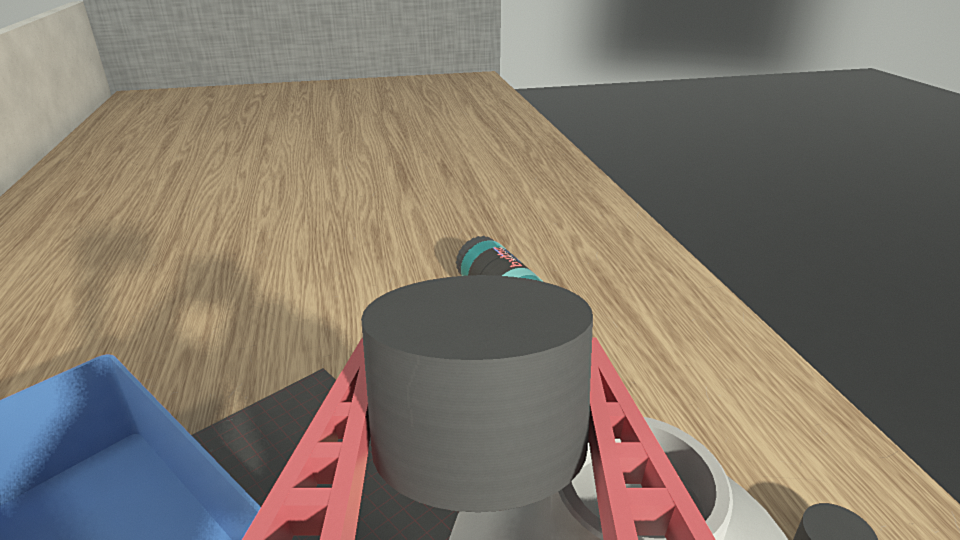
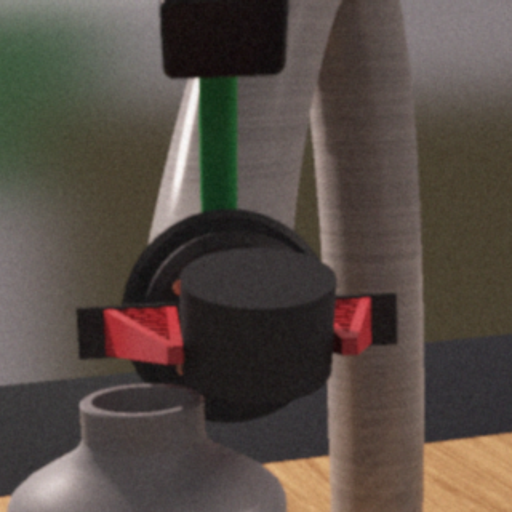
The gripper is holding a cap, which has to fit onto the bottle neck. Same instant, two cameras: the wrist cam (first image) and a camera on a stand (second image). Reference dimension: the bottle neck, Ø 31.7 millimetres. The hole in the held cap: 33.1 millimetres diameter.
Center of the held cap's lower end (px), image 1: (479, 441)
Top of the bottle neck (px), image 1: (641, 474)
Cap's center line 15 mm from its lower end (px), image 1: (478, 364)
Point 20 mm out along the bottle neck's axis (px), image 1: (657, 391)
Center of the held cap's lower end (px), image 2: (256, 368)
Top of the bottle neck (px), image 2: (141, 399)
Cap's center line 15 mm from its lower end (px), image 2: (257, 314)
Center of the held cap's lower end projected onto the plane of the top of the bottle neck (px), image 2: (257, 394)
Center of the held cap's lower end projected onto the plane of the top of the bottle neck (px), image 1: (479, 468)
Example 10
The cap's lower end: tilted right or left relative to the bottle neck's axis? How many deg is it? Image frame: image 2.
1.5° left
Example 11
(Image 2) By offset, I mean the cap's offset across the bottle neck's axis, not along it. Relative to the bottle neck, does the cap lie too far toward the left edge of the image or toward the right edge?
It lies too far toward the right edge.
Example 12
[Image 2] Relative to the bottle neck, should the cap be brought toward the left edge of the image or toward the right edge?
It should be brought toward the left edge.
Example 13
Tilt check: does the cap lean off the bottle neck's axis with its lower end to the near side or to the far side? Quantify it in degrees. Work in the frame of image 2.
13.5° to the far side
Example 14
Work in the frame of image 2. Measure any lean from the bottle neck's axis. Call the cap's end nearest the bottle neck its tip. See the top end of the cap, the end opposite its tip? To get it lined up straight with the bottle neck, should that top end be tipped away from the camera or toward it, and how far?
Away from the camera, 13.5 degrees.
